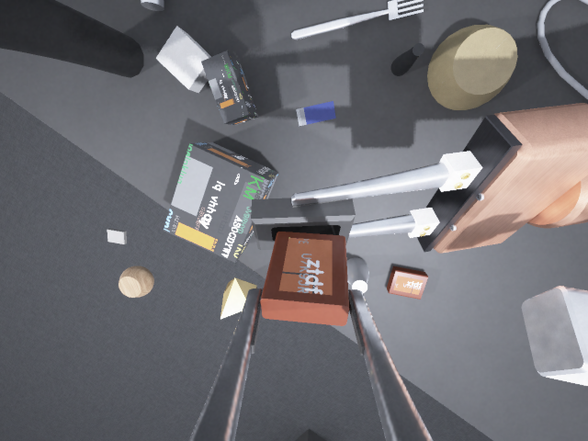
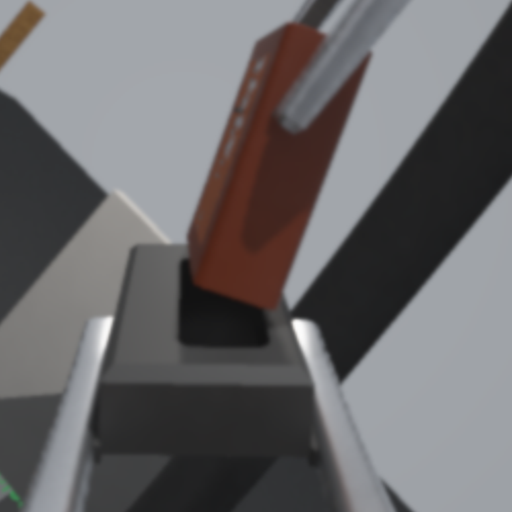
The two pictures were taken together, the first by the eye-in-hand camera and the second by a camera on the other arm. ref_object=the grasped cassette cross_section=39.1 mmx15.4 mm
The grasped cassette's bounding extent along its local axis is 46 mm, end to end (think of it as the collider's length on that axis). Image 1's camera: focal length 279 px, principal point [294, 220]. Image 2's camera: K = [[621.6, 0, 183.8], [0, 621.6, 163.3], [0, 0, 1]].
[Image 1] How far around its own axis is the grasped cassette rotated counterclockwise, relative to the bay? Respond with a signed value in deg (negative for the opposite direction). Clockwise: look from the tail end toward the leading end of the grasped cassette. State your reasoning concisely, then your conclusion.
Across its leading end, its midline runs from [277, 241] to [344, 245]
Matched to the bay, that would run from [277, 240] to [344, 246]
So it's rolled about 1° counterclockwise
So: +1

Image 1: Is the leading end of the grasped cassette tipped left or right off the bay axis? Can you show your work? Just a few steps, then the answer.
Leading end at [310, 243]
30 mm back along its center line: [306, 284]
If it were straight, that would be at [314, 293]
The difference has a component of 7.2 px left
At about 1.97 px/mm, that's 7.2 / 1.97 = 3.7 mm
Its tail end leans asin(3.7 / 30) = 7° that way, so its leading end points right
So: right

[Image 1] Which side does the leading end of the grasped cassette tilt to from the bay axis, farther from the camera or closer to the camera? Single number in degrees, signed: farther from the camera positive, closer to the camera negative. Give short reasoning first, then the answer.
If it were straight, the grasped cassette would be seen about 61° from end-on
It's seen about 42° from end-on
Its tail end leans 61 - 42 = 19° closer to the camera, so its leading end points farther from the camera
So: +19

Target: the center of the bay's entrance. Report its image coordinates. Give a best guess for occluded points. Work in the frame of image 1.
[305, 233]

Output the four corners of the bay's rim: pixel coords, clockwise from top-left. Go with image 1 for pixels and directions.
[270, 227], [341, 224], [337, 239], [272, 241]

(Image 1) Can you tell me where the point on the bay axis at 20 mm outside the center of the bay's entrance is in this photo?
[307, 264]

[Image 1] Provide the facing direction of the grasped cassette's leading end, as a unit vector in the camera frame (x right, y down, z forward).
[0.11, -0.61, 0.79]

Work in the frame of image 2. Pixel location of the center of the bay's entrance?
[219, 295]

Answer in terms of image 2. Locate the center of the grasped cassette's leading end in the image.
[225, 267]

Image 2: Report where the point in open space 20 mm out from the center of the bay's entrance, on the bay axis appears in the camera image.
[222, 203]

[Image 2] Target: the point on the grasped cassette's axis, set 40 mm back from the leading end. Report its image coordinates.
[294, 77]

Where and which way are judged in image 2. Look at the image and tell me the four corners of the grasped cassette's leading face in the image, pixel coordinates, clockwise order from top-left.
[185, 234], [248, 255], [278, 313], [193, 284]

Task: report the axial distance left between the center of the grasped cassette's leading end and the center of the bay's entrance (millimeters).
7.2 mm

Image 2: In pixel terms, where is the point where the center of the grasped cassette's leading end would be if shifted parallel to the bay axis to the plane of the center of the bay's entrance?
[223, 301]

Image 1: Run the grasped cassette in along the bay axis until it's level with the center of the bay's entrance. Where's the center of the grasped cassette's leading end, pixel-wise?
[309, 232]

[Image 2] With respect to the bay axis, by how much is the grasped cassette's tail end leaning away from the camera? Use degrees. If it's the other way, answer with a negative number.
+10
